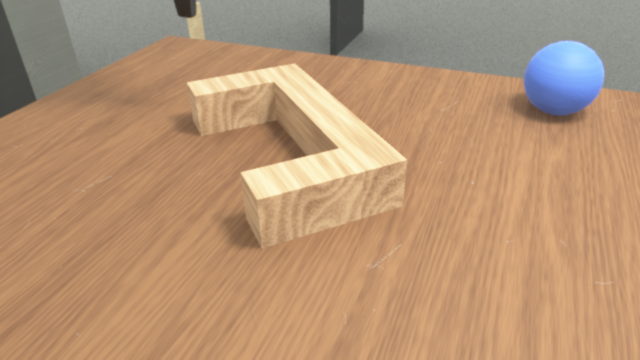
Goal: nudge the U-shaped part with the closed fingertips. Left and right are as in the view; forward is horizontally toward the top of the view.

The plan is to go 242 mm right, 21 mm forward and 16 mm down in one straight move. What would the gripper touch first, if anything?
Nothing
